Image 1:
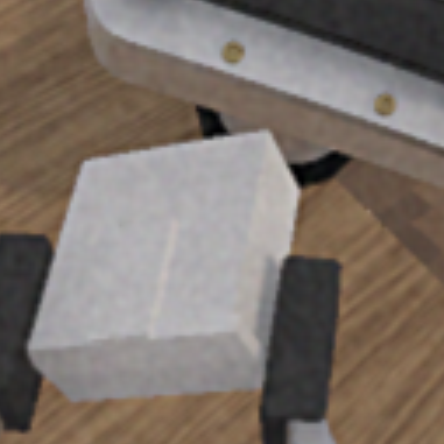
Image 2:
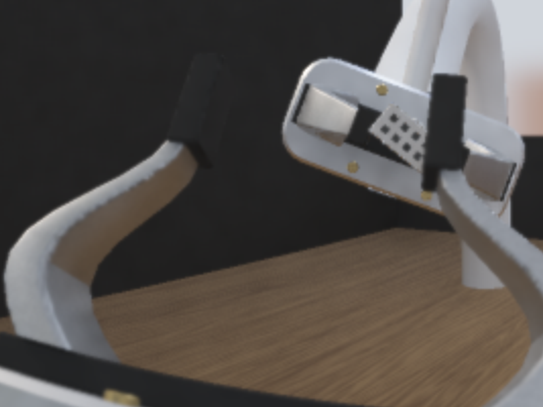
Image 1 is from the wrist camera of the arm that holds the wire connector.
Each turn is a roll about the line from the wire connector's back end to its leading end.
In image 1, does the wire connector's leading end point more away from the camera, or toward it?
away
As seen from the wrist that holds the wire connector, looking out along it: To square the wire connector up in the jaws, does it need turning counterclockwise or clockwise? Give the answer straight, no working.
clockwise
